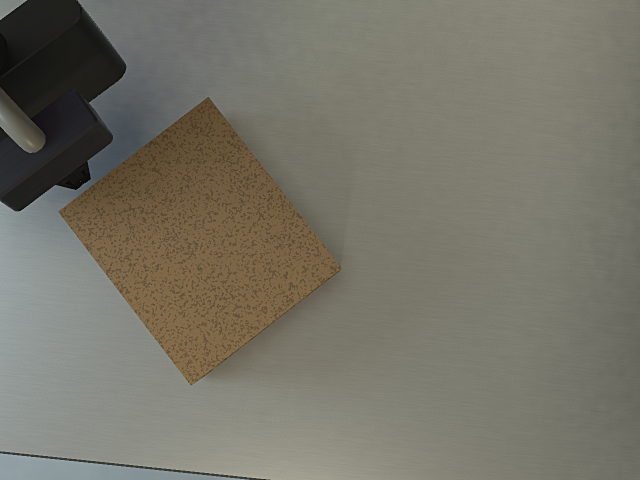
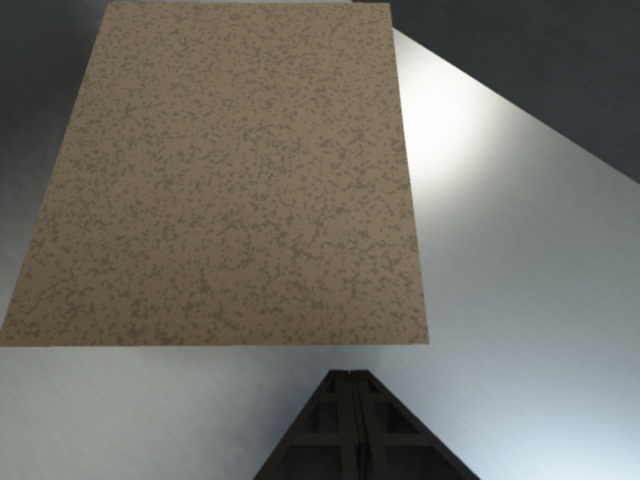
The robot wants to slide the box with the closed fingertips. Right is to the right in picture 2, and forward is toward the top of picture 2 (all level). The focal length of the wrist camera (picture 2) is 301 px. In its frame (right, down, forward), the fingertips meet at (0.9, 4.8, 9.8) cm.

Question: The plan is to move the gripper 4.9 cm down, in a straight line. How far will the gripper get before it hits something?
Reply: About 4.1 cm

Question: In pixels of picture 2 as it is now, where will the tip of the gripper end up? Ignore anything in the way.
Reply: (338, 374)

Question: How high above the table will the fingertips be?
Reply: -0.3 cm

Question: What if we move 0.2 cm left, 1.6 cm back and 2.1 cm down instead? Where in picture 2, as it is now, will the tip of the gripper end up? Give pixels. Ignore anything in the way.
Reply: (340, 428)

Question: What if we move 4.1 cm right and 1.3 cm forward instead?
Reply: (467, 346)
